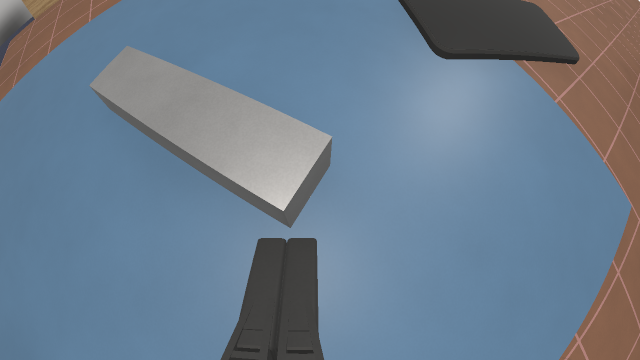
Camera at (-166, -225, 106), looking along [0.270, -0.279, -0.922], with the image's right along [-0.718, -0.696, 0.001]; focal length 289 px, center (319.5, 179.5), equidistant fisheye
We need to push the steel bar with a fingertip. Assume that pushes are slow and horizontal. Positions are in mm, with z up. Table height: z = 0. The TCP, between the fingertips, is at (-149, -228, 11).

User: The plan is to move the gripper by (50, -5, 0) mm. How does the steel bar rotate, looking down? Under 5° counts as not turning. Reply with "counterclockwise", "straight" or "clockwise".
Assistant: counterclockwise
